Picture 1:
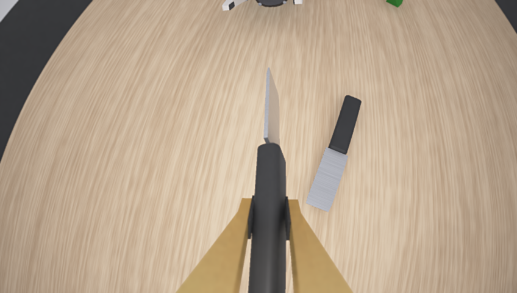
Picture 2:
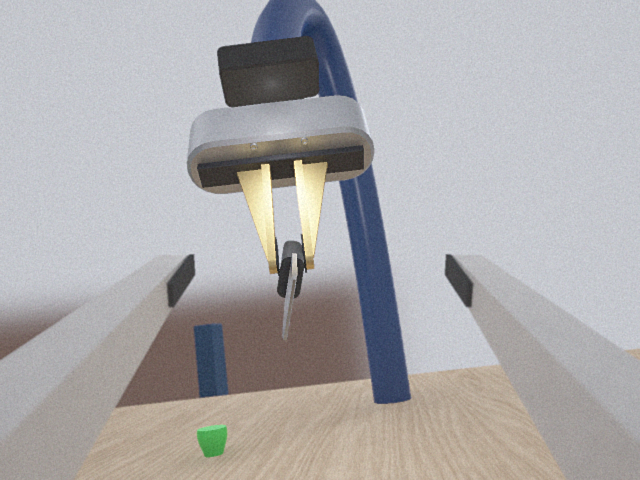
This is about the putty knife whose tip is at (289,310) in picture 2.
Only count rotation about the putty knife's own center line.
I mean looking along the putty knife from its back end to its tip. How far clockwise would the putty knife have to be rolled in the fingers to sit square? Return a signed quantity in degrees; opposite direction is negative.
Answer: 15.7

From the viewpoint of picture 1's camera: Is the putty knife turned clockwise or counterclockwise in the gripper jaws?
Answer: Counterclockwise

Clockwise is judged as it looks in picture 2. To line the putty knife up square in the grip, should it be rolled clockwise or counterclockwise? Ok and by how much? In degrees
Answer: Counterclockwise, 15.7 degrees

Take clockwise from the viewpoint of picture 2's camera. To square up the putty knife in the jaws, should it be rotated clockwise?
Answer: No
